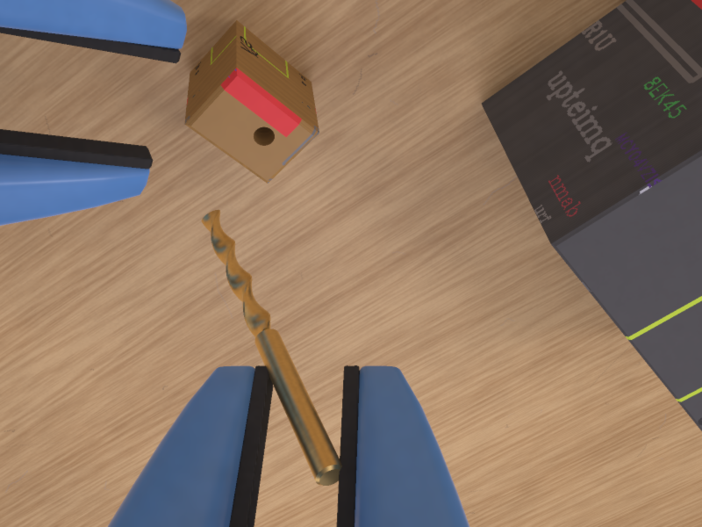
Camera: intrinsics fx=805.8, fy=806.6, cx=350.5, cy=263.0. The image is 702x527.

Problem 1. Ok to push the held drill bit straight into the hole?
No. Tilt the held drill bit's back end 15.9° left, pivoting on its leading end. Move the held drill bit 10.0 mm right and 5.4 mm toward the camera. Then guide it straight in.
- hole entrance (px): [264, 136]
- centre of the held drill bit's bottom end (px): [210, 216]
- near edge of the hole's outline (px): [264, 127]
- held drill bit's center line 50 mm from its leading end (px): [303, 416]
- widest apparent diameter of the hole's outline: 21 px
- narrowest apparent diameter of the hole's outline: 19 px
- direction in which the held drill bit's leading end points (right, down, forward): [-0.38, -0.59, 0.71]
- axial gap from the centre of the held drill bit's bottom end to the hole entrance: 19.6 mm
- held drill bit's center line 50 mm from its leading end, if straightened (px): [201, 433]
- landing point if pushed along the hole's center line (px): [213, 159]
